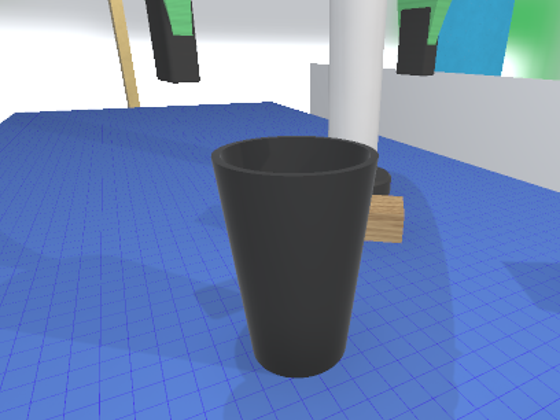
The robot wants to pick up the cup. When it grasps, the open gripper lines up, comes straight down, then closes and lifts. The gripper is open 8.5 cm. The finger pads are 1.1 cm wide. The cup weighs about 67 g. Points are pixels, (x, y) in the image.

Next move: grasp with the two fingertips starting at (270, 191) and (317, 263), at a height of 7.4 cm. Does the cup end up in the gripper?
Yes.
